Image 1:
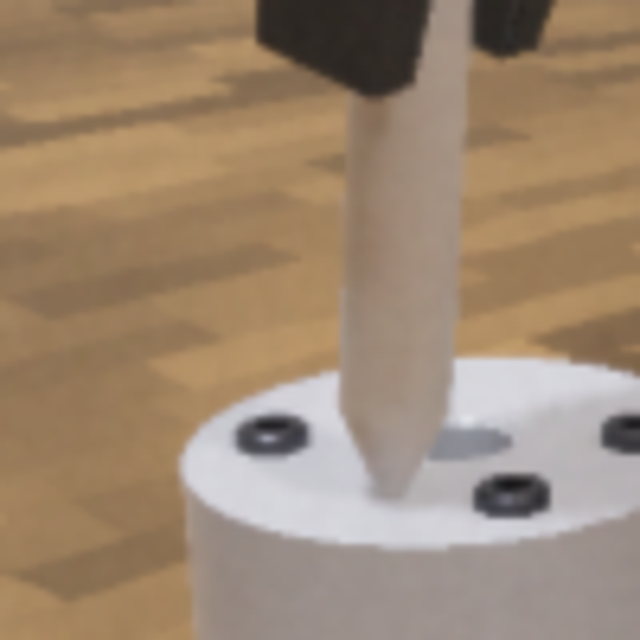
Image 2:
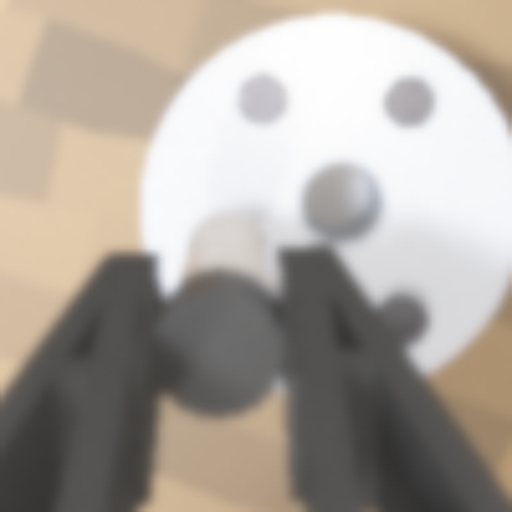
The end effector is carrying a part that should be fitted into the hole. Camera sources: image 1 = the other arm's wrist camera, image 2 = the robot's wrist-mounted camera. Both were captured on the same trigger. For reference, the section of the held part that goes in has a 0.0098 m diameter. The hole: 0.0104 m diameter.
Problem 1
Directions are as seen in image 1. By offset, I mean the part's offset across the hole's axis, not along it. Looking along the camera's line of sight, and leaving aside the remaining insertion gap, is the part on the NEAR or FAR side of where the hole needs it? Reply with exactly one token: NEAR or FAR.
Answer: NEAR

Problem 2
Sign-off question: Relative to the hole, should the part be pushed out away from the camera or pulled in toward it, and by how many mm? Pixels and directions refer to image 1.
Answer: Out away from the camera, 14.1 mm

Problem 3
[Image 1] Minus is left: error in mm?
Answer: -6.2 mm

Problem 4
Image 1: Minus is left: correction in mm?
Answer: 6.2 mm

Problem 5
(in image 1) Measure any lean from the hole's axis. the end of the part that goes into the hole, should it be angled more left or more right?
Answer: right

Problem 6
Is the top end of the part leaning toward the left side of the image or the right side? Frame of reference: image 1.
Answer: Right side

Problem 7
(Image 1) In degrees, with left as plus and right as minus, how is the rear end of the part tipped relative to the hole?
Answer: -4.1°

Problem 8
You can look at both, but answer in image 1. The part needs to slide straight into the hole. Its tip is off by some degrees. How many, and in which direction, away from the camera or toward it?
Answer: 3.1 degrees, away from the camera.

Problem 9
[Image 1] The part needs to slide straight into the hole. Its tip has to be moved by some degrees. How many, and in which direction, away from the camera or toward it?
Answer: 3.1 degrees, toward the camera.
